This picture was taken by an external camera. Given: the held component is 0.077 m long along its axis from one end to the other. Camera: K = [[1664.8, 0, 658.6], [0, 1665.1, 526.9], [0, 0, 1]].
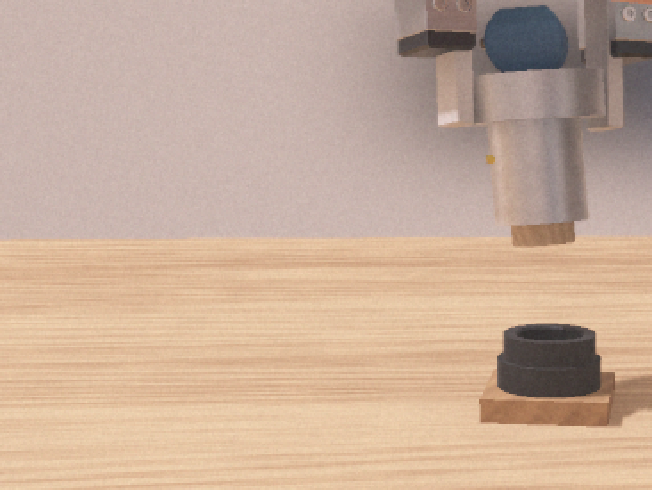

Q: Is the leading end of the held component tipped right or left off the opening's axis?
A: right
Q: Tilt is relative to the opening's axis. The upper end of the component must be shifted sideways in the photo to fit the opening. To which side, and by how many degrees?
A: Right, 5°
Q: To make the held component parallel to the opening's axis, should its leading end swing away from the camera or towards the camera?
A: away
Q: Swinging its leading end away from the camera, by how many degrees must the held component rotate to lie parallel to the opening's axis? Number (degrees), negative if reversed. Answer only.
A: 7
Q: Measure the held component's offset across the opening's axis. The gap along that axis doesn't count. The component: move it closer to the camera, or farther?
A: Closer
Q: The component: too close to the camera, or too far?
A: Too far
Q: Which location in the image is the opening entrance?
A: (549, 333)
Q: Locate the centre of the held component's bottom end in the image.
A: (544, 244)
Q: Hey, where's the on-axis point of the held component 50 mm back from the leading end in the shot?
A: (531, 93)
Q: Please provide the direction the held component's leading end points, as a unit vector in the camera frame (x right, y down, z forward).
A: [0.07, 0.97, 0.21]
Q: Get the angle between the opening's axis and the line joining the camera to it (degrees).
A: 78°
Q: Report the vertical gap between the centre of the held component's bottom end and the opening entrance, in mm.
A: 27 mm
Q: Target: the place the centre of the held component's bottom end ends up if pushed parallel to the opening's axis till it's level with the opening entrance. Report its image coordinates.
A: (543, 321)
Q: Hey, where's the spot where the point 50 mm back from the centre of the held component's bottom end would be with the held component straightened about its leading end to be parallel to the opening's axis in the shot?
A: (544, 93)
